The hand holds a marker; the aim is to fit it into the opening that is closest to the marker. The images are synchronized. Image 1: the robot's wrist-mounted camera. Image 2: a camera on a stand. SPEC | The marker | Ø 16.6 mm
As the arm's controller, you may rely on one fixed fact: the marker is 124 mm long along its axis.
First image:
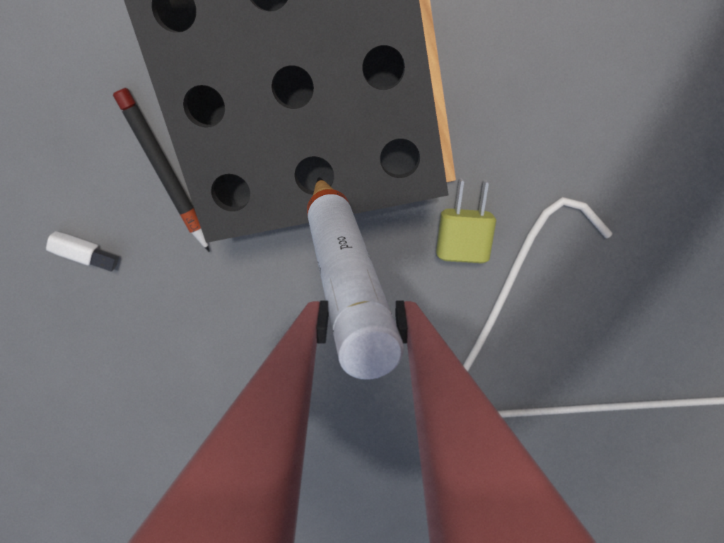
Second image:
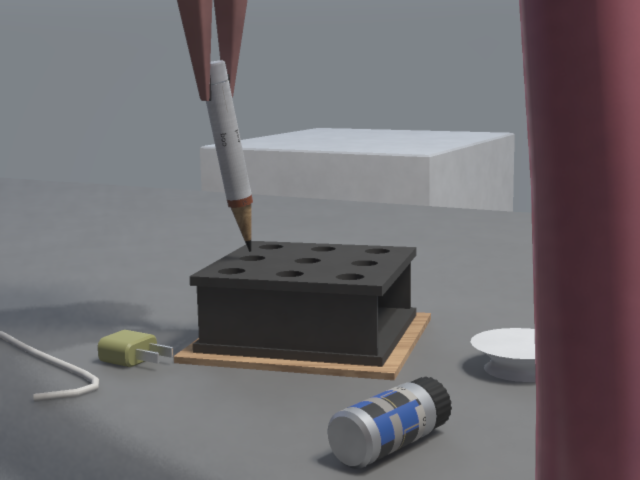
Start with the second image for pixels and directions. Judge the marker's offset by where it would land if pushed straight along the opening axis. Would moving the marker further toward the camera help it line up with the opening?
No

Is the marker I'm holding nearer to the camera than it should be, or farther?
It's nearer than it should be.

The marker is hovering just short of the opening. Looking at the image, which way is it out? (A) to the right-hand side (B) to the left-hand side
B

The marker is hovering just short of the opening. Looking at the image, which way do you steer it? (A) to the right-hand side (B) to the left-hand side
A

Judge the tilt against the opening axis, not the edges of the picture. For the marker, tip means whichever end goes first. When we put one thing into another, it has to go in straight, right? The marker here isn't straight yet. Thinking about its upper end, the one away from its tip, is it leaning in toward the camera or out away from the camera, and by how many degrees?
In toward the camera, 6 degrees.

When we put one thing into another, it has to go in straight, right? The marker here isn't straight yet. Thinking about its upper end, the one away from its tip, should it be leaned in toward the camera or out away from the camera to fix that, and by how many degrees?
Out away from the camera, 6 degrees.

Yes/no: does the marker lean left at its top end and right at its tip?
yes

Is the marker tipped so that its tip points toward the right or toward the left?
Its tip points toward the right.

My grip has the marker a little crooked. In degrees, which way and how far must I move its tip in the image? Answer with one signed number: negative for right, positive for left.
9°
